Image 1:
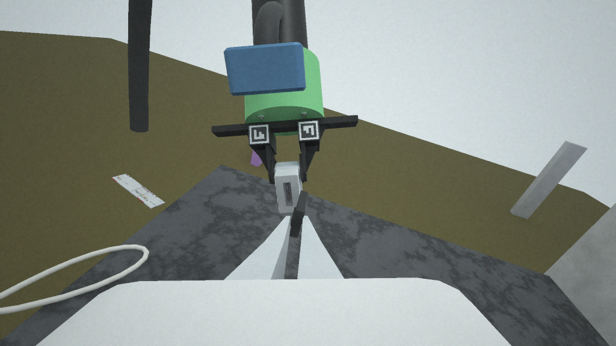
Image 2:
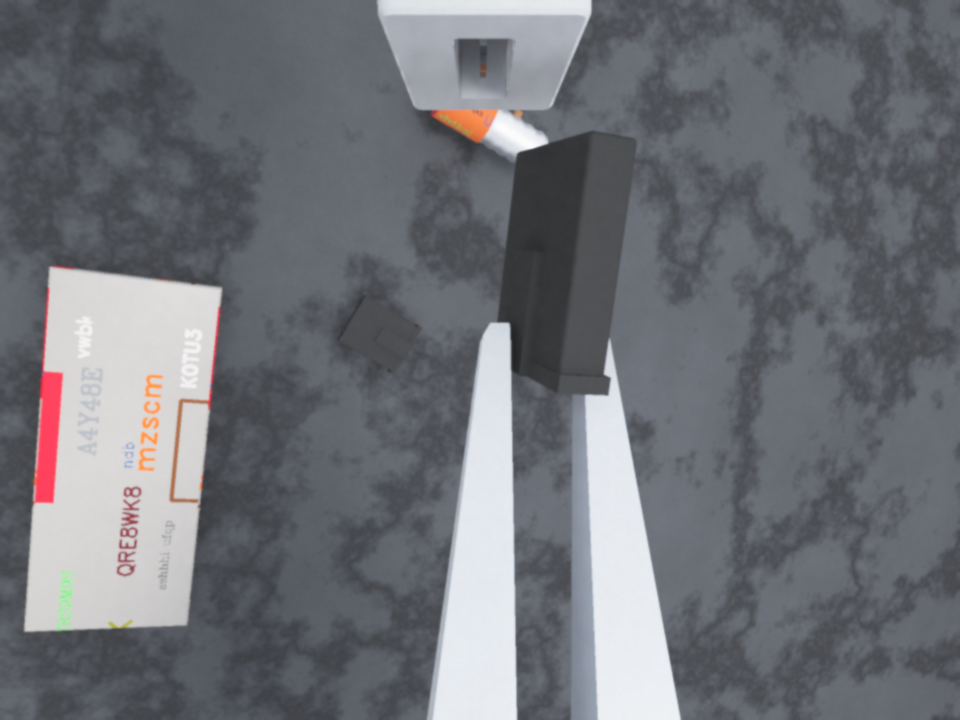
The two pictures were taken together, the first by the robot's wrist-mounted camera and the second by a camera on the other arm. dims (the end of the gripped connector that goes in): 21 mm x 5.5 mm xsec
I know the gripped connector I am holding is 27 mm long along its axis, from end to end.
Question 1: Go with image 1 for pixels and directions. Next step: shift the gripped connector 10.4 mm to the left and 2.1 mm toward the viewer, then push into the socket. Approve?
No. Swing the gripped connector's tail end 6° to the right and 3° toward the viewer, pivoting on its leading end. Roll it 18° anticlockwise, as seen from its tail end. Then make that move, and slide it straight in.

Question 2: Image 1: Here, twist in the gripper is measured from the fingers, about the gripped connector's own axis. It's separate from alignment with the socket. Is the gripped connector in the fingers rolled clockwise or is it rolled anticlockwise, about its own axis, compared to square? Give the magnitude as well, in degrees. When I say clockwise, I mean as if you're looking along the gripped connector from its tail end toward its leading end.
clockwise, 15°
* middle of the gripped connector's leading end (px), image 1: x=301, y=202
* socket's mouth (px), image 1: x=288, y=194
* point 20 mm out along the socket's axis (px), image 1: x=286, y=208
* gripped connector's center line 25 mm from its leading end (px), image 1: x=297, y=222
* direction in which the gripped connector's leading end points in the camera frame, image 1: [0.09, -0.45, 0.89]
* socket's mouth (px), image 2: x=483, y=72
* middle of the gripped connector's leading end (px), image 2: x=570, y=145
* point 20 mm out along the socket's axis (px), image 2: x=483, y=260
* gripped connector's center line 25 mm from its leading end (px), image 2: x=543, y=359
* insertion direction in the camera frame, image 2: [0.00, -0.99, -0.12]
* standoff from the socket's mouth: 7.0 mm
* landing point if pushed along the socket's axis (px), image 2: x=571, y=82
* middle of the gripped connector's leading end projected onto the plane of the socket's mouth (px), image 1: x=301, y=197

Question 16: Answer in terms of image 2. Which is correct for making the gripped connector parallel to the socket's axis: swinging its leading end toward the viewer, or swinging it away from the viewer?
away
